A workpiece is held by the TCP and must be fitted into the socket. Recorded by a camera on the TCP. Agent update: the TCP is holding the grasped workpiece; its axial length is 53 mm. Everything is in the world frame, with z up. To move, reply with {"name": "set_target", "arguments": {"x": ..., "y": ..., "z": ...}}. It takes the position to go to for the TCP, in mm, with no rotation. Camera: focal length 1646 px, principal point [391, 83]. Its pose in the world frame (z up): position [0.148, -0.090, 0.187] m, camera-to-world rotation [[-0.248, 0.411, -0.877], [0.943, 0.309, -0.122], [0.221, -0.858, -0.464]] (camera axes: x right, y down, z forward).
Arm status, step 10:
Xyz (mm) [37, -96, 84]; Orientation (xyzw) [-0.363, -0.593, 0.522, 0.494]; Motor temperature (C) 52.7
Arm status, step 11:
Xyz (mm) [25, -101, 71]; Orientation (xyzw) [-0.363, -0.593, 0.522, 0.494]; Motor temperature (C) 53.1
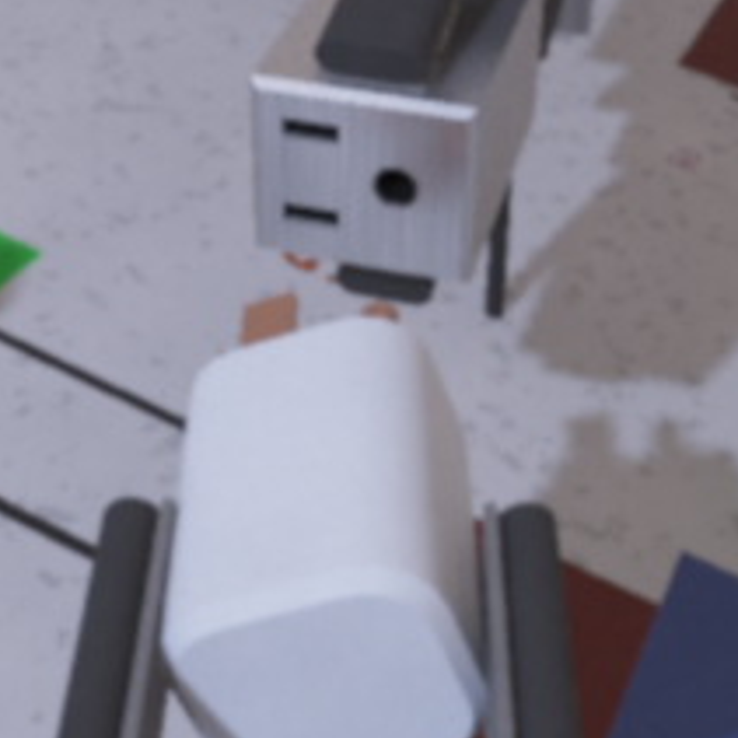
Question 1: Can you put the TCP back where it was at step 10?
{"name": "set_target", "arguments": {"x": 37, "y": -96, "z": 84}}
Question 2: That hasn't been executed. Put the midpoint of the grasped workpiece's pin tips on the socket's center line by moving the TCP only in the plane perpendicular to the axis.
{"name": "set_target", "arguments": {"x": 25, "y": -106, "z": 78}}
